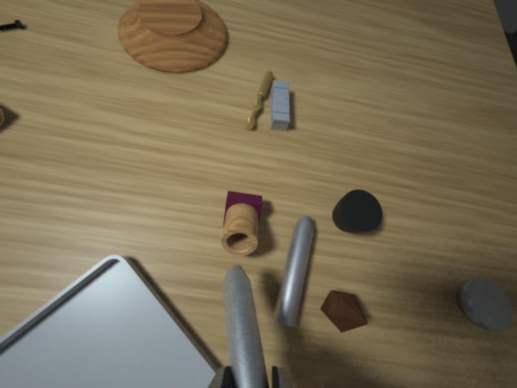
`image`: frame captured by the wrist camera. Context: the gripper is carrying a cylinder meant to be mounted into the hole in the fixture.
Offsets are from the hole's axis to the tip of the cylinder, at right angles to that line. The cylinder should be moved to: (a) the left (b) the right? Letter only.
b
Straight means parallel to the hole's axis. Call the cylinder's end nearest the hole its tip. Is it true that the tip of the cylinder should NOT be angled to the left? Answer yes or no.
yes
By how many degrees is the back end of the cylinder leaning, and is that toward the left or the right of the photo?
13°, toward the right.
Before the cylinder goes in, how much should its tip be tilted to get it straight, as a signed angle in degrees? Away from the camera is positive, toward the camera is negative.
+10°
